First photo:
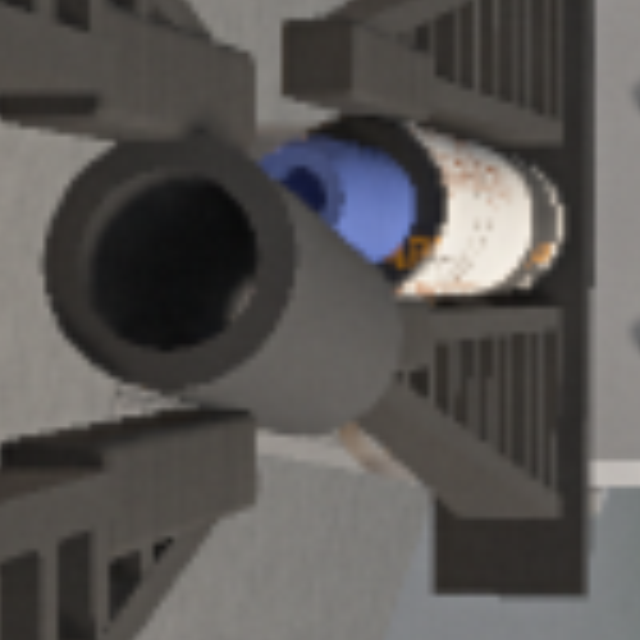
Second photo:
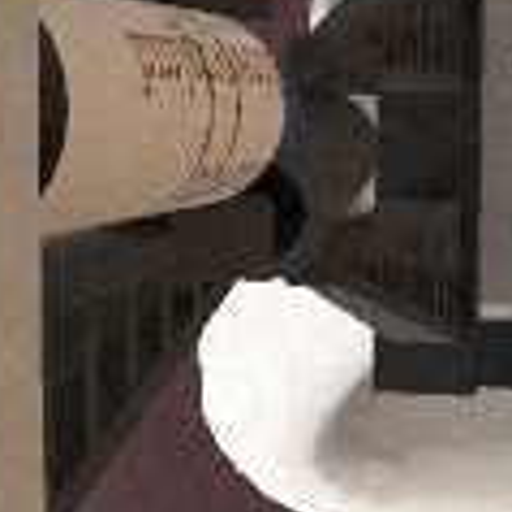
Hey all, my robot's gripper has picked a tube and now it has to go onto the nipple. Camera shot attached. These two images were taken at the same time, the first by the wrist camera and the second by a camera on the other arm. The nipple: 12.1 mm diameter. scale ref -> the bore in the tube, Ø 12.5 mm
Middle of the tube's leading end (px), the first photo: (302, 334)
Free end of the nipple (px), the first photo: (294, 198)
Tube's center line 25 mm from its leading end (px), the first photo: (244, 302)
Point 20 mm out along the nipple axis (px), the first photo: (238, 191)
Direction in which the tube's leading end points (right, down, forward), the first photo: [0.17, 0.13, 0.98]
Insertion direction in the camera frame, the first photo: [0.23, 0.01, 0.97]
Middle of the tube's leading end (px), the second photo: (254, 210)
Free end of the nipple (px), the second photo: (259, 108)
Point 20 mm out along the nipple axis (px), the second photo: (298, 108)
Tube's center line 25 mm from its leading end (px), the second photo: (290, 176)
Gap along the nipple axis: 10.4 mm
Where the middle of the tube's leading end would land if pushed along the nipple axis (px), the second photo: (231, 215)
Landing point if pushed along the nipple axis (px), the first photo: (328, 332)
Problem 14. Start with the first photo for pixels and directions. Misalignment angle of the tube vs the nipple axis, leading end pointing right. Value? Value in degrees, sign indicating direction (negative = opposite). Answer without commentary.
-3.1
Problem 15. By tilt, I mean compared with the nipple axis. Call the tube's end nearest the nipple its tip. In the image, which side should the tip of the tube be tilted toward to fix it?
Right
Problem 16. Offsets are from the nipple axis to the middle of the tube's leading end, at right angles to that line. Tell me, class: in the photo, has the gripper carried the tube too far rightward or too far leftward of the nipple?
It has carried it too far rightward.
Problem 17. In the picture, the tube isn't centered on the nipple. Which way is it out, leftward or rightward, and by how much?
Rightward, 3.2 mm
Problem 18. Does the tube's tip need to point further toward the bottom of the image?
No
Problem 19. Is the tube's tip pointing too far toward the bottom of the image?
Yes
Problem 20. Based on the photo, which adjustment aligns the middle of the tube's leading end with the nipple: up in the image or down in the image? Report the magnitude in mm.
12.4 mm up
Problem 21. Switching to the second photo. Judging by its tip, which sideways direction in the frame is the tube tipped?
Right
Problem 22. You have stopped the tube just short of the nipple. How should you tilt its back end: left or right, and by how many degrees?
Right, 3.0°
